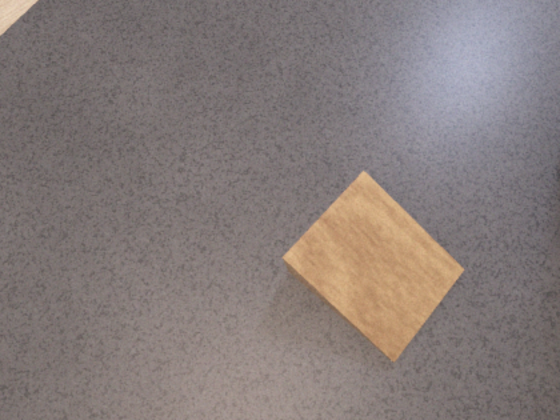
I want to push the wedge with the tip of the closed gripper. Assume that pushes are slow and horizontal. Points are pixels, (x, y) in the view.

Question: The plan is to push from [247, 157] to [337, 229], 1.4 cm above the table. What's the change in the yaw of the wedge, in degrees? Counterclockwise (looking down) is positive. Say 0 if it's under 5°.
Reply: 0
